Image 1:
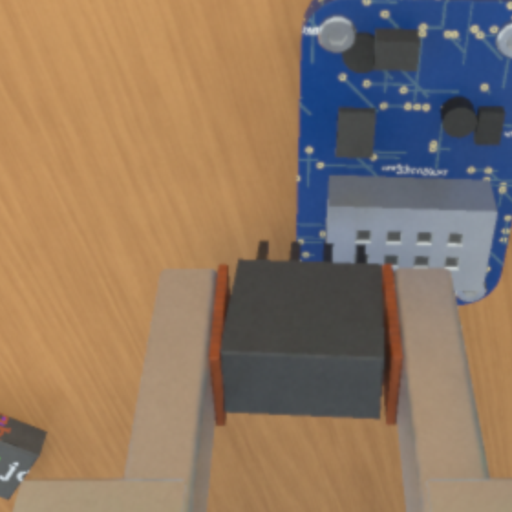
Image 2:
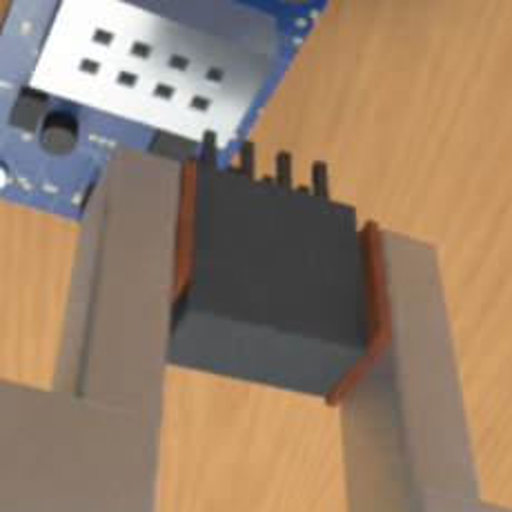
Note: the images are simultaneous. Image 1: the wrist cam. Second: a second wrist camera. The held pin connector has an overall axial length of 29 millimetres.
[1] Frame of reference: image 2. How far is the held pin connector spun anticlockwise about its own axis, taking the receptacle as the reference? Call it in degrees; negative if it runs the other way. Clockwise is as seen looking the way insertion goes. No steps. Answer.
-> 1.5
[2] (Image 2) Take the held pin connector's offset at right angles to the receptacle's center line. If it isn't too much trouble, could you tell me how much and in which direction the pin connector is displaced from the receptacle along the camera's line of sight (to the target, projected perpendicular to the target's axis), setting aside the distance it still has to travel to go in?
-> 8.5 mm away from the camera
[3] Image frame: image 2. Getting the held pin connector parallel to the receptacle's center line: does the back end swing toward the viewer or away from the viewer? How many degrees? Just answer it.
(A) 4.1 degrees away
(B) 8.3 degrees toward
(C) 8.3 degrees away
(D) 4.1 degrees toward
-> D
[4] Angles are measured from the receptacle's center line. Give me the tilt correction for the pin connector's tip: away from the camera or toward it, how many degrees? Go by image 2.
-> Away from the camera, 4.1°
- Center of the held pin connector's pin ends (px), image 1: (312, 259)
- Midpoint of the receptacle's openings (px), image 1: (408, 250)
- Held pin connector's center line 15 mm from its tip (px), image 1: (307, 319)
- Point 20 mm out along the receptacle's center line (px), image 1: (417, 333)
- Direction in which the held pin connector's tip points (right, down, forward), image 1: [0.06, -0.55, 0.83]
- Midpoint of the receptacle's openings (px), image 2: (152, 72)
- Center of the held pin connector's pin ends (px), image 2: (257, 162)
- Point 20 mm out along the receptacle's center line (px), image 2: (141, 182)
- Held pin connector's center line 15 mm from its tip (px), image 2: (258, 255)
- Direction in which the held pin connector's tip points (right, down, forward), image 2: [-0.01, -0.73, 0.68]
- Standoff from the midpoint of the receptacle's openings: 6.9 mm
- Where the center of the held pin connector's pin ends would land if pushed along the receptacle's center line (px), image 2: (256, 126)
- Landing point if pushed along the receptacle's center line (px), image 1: (312, 233)
